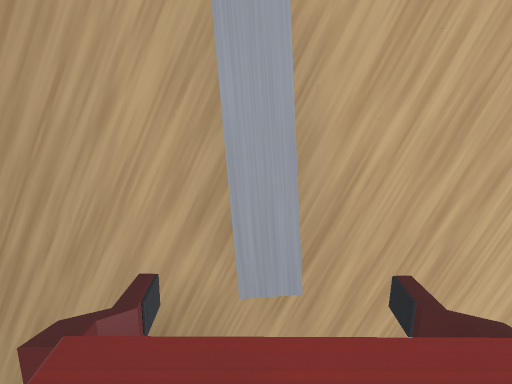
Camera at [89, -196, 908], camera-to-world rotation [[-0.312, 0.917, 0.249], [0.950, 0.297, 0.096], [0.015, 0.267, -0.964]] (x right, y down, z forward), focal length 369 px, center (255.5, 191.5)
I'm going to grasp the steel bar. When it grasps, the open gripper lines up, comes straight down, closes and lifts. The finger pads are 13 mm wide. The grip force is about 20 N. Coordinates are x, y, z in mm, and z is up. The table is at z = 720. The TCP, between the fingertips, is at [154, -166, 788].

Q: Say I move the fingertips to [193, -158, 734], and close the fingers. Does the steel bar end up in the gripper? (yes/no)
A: no
